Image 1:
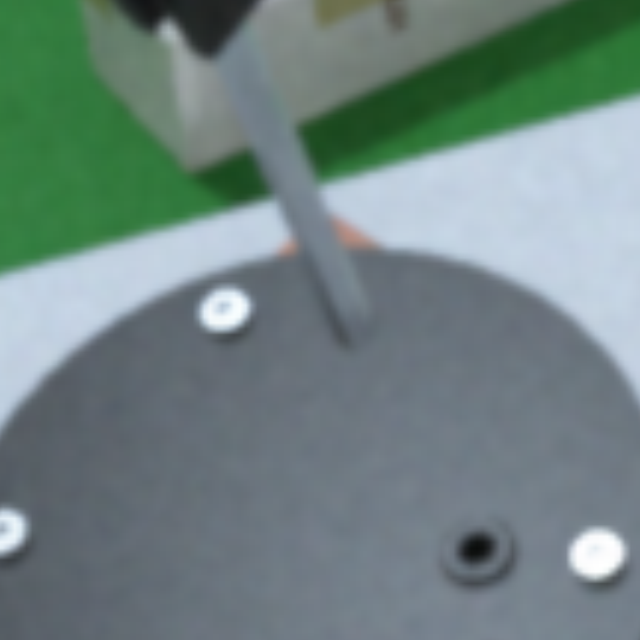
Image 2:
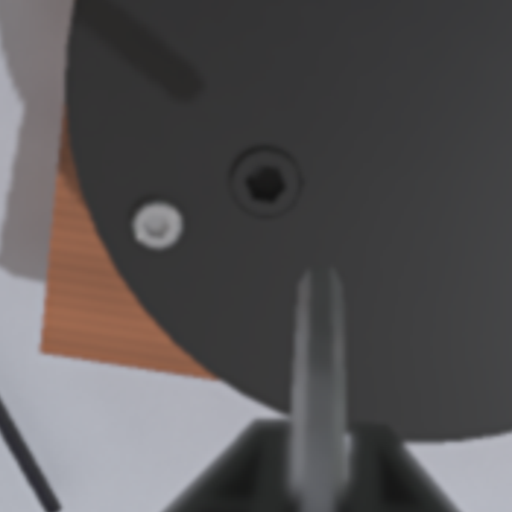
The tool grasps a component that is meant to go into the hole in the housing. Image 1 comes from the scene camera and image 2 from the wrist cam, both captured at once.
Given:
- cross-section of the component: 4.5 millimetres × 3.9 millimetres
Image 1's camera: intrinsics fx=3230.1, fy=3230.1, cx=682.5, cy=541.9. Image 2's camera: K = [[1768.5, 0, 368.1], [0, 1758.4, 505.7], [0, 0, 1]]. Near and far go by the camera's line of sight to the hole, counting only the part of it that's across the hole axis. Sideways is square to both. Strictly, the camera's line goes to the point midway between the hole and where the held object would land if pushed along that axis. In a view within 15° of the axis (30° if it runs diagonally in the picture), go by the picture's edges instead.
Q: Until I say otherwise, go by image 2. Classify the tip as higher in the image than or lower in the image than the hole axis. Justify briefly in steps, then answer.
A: Tip at (320, 284), hole at (265, 184)
Gap along the axis ≈ 34.9 mm
Pushed straight in, it lands at (327, 198)
Its miss has a component of 14.5 px toward the bottom of the picture
Scale that way ≈ 8.17 px/mm
Offset = 14.5 / 8.17 = 1.8 mm
Answer: lower
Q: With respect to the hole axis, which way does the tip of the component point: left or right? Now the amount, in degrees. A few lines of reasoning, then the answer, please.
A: Tip at (320, 284)
50 mm back along its center line: (317, 482)
If it were straight, that would be at (304, 479)
The difference has a component of 12.7 px right
At about 13.09 px/mm, that's 12.7 / 13.09 = 1.0 mm
Its rear end leans asin(1.0 / 50) = 1° that way, so its tip points left
Answer: 1 degree left
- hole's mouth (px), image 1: (476, 549)
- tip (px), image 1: (357, 336)
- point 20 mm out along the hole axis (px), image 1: (438, 452)
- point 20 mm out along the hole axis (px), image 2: (255, 228)
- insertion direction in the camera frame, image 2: [0.00, -0.41, 0.91]
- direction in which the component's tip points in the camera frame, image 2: [-0.02, -0.42, 0.91]
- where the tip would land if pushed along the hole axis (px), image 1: (430, 513)
